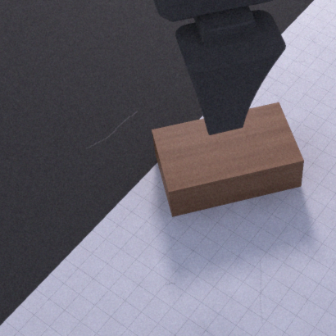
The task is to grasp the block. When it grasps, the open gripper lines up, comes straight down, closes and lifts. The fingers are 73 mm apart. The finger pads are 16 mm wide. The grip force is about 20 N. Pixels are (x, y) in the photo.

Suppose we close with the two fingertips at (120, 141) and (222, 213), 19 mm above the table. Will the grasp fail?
Yes.
